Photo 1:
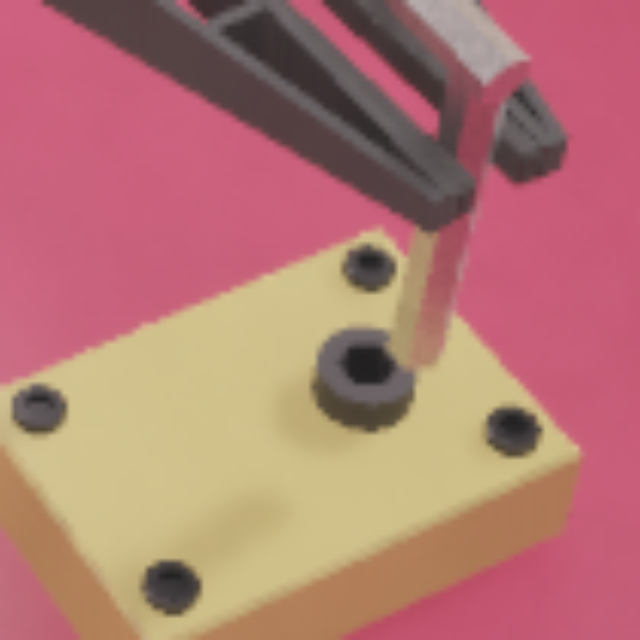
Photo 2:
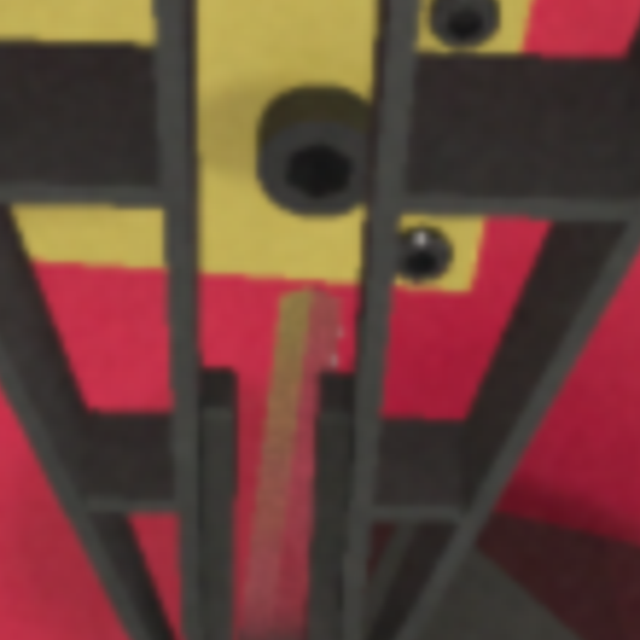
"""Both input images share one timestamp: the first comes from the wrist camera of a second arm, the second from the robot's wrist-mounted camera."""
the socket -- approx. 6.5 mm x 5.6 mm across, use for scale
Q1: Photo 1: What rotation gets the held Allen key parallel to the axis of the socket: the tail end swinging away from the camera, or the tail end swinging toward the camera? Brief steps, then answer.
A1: Tip at (415, 350)
50 mm back along its center line: (485, 59)
If it were straight, that would be at (482, 7)
The difference has a component of 47.1 px toward the camera
At about 7.3 px/mm, that's 47.1 / 7.3 = 6.5 mm
Its tail end leans asin(6.5 / 50) = 7° that way, so its tip points away from the camera
=> Away
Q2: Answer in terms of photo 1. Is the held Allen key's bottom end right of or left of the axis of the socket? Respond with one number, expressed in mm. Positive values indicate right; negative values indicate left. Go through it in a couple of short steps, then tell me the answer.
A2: Tip at (415, 350), socket at (367, 364)
Gap along the axis ≈ 9.4 mm
Pushed straight in, it lands at (404, 406)
Its miss has a component of 44.2 px right
Scale that way ≈ 9.47 px/mm
Offset = 44.2 / 9.47 = 4.7 mm
=> 4.7
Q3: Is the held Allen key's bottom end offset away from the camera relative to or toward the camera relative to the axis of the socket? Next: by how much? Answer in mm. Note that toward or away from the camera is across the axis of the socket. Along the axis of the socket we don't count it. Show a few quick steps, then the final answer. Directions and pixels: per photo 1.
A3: Photo 1: tip at (415, 350), socket at (367, 364)
Photo 2: tip at (311, 306), socket at (318, 171)
Let g be the gap along the axis, d the offset away from photo 1's camera, and s the offset to the right in photo 1
s ≈ 4.7 mm
In photo 1 it looks 2.5 mm out along the axis: 0.65 g + 0.76 d - 0.01 s = 2.5
In photo 2 it looks 11.2 mm out along the axis: 0.66 g - 0.5 d + 0.56 s = 11.2
Solving: g = 9.4 mm, d = -4.7 mm
=> Toward, 4.7 mm
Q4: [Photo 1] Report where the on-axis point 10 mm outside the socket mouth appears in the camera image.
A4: (378, 304)
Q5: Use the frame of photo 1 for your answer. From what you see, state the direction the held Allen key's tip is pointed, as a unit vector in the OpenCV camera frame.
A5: [0.04, 0.63, 0.77]
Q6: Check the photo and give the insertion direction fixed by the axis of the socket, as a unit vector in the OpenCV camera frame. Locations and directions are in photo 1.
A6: [0.02, 0.73, 0.69]
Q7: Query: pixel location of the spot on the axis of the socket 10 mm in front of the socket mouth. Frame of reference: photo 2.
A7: (317, 253)
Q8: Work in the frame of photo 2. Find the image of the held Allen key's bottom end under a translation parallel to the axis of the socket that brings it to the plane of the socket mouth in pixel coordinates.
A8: (312, 229)
